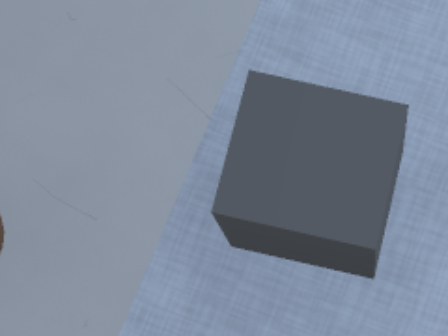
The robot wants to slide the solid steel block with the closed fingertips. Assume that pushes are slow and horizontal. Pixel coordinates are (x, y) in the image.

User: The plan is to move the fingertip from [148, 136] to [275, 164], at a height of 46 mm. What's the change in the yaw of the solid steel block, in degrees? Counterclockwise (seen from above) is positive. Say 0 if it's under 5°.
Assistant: 0
